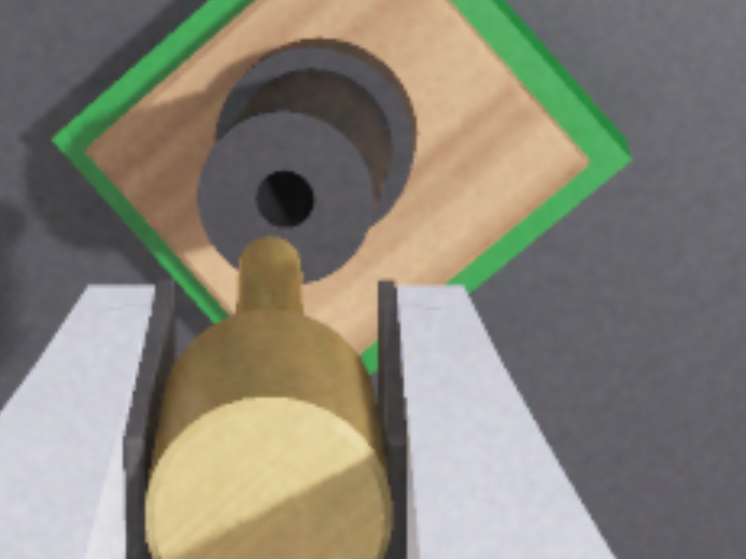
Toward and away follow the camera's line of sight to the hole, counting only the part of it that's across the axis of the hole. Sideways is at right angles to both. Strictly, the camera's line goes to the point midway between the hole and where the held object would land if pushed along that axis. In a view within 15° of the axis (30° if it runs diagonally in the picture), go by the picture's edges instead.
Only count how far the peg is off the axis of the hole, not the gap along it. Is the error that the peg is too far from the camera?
Yes
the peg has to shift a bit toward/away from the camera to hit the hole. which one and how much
toward, 0.6 mm
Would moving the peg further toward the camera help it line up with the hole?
Yes
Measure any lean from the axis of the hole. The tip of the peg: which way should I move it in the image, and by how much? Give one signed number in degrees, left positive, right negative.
-7°
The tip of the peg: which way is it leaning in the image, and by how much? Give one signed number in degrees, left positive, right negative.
7°
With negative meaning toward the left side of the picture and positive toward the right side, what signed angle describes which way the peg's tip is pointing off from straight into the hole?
-7°
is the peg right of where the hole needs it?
yes
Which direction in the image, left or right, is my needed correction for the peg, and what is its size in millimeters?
Left, 1.3 mm
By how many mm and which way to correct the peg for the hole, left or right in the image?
1.3 mm left
